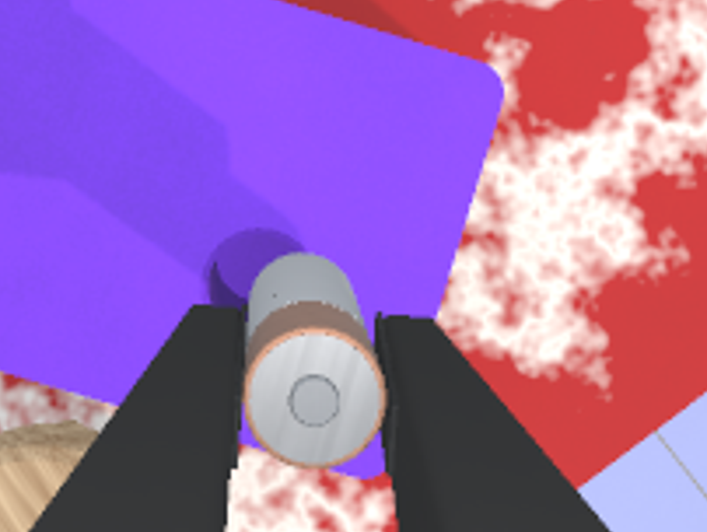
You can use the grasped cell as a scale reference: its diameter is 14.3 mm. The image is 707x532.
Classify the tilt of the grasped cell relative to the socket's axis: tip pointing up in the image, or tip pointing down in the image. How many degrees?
0°
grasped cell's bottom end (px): (302, 305)
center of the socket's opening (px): (260, 287)
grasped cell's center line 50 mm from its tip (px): (314, 399)
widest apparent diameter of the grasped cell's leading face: 106 px
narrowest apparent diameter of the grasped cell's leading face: 104 px
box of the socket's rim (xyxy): [208, 235, 312, 339]
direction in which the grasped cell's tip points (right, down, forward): [0.00, -0.03, 1.00]
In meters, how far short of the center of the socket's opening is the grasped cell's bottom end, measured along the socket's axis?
Can't tell exactly from nearly end-on: roughly 0.0000 to 0.0180 m. A side view would help.
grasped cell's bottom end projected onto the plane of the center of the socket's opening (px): (299, 288)
